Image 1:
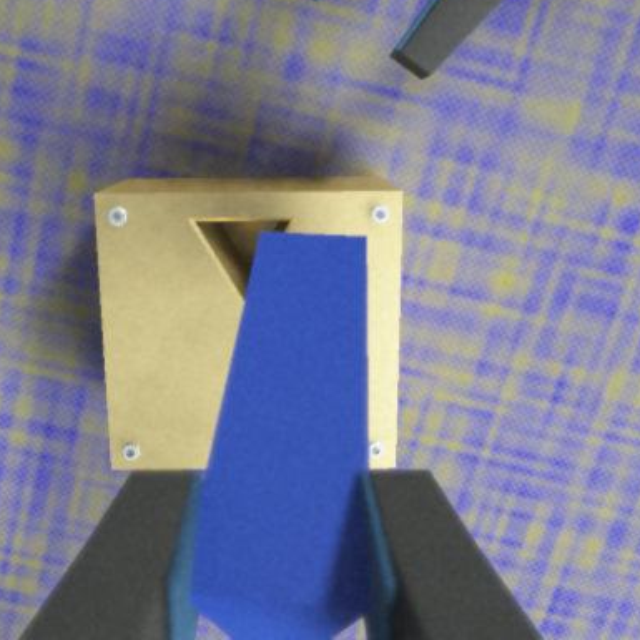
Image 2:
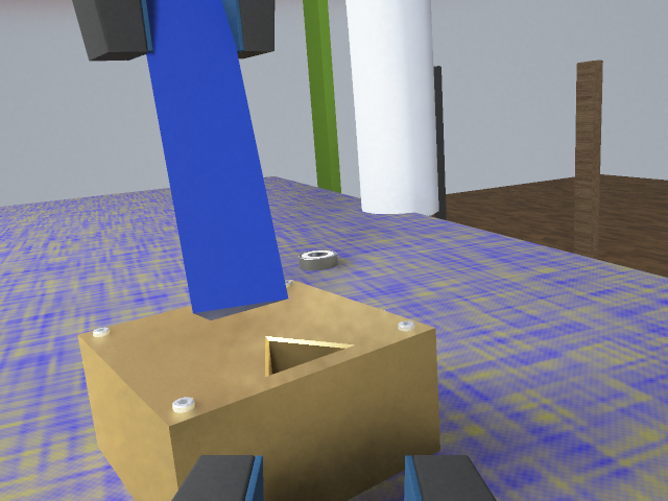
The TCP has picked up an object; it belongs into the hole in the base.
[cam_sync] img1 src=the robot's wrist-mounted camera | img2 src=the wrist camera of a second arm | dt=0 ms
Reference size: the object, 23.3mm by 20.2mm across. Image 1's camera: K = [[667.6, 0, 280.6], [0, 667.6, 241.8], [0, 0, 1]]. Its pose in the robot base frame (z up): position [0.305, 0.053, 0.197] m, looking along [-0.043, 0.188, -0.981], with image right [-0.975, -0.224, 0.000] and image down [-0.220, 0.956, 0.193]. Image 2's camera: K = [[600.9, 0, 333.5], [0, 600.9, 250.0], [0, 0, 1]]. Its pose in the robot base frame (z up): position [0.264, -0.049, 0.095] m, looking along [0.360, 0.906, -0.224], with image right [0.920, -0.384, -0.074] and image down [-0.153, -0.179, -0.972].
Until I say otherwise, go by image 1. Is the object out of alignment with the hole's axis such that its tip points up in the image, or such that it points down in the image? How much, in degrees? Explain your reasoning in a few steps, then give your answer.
Tip at (313, 258)
50 mm back along its center line: (294, 439)
If it were straight, that would be at (329, 331)
The difference has a component of 119.9 px down in the image
At about 6.04 px/mm, that's 119.9 / 6.04 = 19.9 mm
Its back end leans asin(19.9 / 50) = 23° that way, so its tip points up in the image
Final answer: up, 23°

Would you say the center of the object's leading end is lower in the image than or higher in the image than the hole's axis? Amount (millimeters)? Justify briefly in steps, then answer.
Tip at (313, 258), hole at (243, 248)
Gap along the axis ≈ 15.3 mm
Pushed straight in, it lands at (310, 245)
Its miss has a component of 3.8 px up in the image
Scale that way ≈ 3.99 px/mm
Offset = 3.8 / 3.99 = 1.0 mm
Final answer: higher, 1.0 mm

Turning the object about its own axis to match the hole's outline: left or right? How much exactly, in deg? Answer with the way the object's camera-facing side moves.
left, 1°

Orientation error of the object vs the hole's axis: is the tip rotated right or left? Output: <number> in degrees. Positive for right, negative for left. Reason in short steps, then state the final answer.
Tip at (313, 258)
50 mm back along its center line: (294, 439)
If it were straight, that would be at (329, 331)
The difference has a component of 32.4 px left
At about 6.43 px/mm, that's 32.4 / 6.43 = 5.0 mm
Its back end leans asin(5.0 / 50) = 6° that way, so its tip points right
Final answer: 6
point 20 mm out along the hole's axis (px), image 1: (237, 267)
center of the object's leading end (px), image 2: (231, 311)
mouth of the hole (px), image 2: (295, 351)
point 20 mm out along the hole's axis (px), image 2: (288, 275)
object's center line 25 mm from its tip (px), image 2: (211, 208)
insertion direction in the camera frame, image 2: [0.07, 0.97, 0.22]
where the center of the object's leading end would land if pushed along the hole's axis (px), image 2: (238, 372)
